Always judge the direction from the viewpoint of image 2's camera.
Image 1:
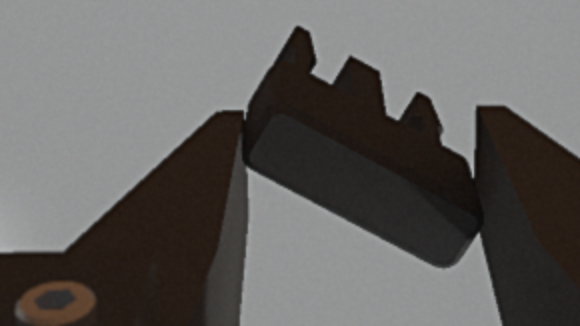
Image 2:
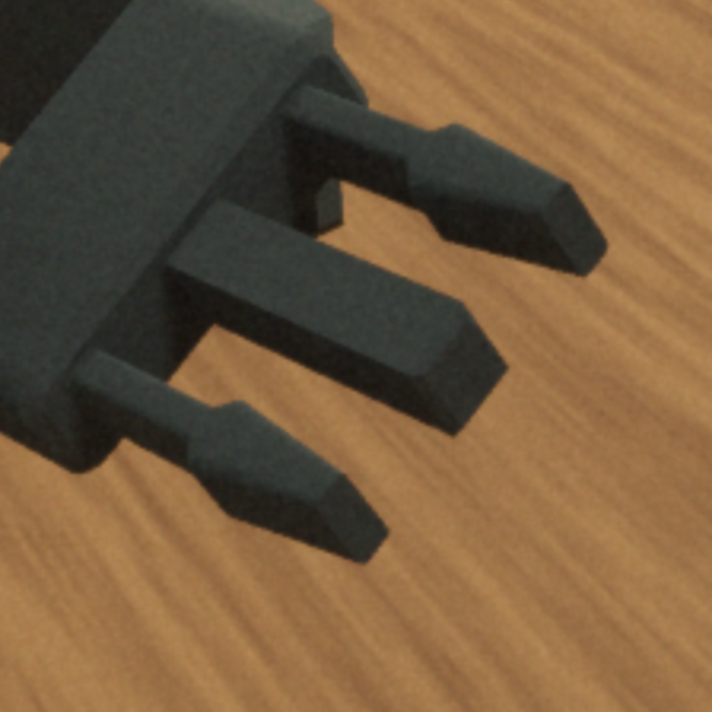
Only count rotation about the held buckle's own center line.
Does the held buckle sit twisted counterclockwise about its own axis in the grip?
Yes
